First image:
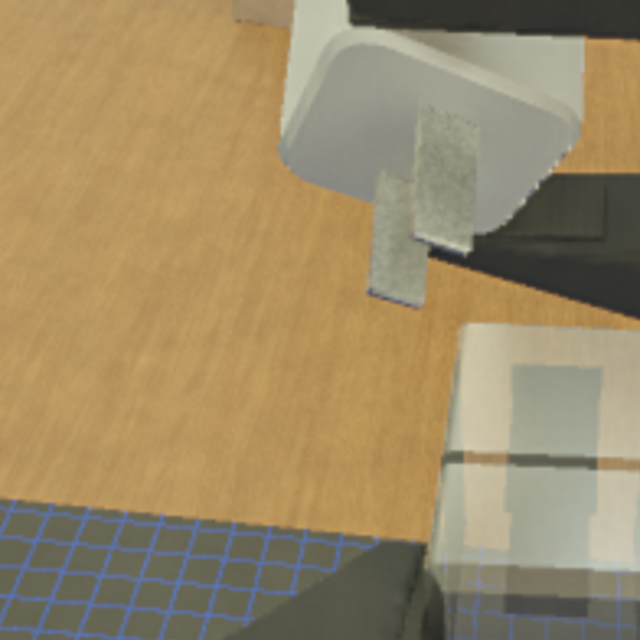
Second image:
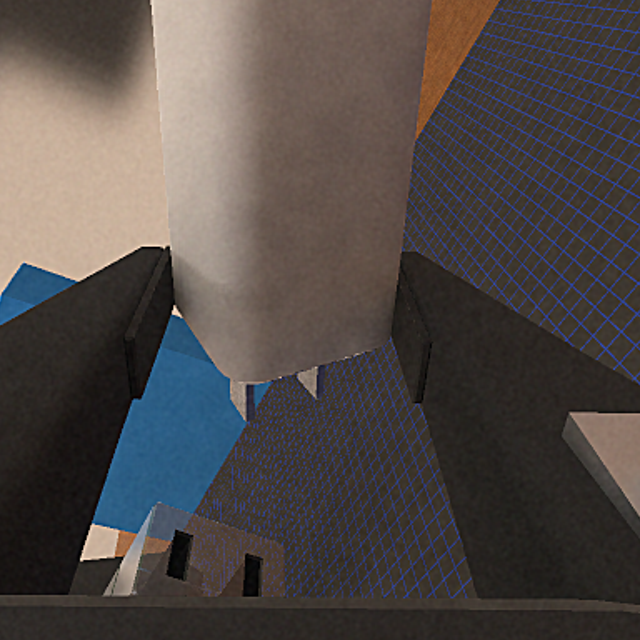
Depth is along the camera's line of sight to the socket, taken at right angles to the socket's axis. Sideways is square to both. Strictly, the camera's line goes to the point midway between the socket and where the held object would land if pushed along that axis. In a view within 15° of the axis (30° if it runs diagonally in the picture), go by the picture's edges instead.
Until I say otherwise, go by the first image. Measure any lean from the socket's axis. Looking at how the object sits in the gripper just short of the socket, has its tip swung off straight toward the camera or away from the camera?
Its tip has swung 26° away from the camera.
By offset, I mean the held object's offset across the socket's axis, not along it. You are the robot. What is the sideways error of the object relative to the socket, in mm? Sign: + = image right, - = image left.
-15 mm
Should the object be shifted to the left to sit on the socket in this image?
No
